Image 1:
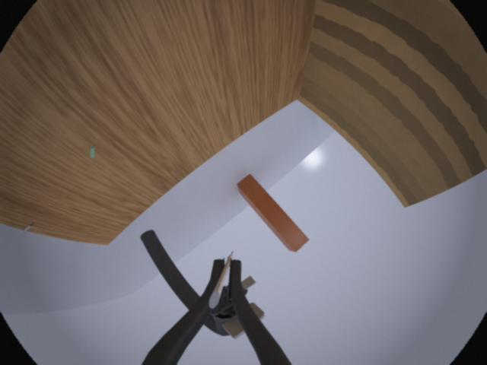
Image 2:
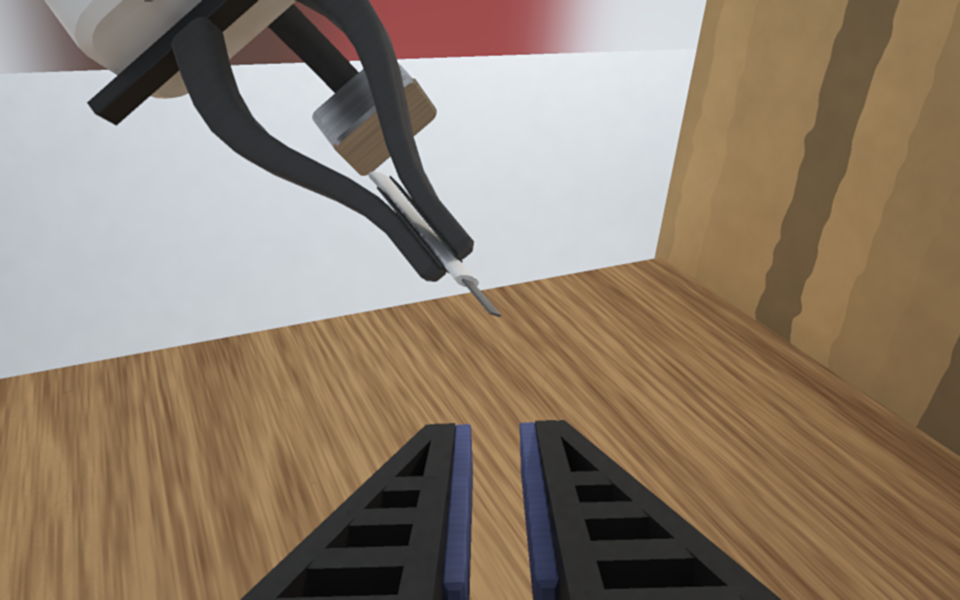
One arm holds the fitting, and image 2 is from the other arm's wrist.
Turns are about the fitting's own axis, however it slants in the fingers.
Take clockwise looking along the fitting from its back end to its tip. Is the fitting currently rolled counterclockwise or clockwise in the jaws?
clockwise

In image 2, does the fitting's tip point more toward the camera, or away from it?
toward

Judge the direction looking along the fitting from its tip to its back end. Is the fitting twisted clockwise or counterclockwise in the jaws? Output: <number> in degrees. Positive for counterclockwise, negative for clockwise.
19
